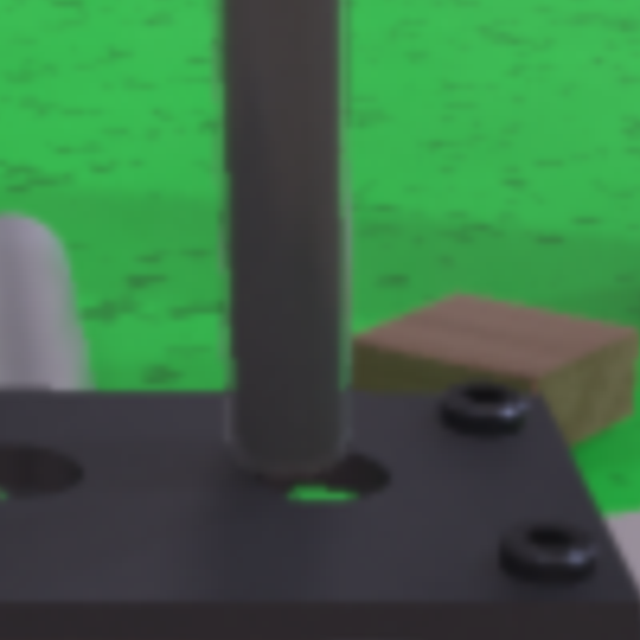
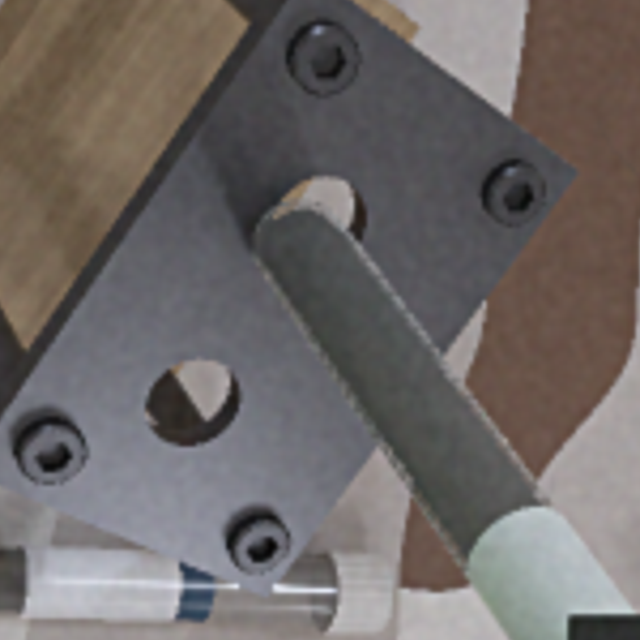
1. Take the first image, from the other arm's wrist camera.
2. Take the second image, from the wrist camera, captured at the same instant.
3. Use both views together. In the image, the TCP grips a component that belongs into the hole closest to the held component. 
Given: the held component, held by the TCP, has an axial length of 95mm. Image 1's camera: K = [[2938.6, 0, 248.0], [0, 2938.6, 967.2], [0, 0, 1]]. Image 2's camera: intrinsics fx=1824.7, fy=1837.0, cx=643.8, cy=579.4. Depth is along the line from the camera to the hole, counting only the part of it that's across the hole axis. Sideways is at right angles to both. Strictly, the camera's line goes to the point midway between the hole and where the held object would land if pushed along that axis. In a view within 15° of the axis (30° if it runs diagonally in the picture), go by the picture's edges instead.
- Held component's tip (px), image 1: [289, 450]
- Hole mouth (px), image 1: [322, 473]
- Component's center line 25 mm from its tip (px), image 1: [281, 101]
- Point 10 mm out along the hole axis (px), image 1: [331, 334]
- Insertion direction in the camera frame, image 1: [-0.05, 0.85, 0.53]
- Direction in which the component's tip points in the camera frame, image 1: [0.03, 0.79, 0.61]
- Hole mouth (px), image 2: [320, 224]
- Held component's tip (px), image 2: [293, 236]
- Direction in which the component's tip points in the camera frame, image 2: [-0.49, -0.63, 0.60]
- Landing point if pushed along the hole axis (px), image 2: [290, 232]
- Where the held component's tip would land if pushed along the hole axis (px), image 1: [288, 461]
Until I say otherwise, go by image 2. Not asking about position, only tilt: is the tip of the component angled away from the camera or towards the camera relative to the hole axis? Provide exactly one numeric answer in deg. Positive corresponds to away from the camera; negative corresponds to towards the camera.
-6
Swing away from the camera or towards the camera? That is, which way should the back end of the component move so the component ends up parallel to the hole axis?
Towards
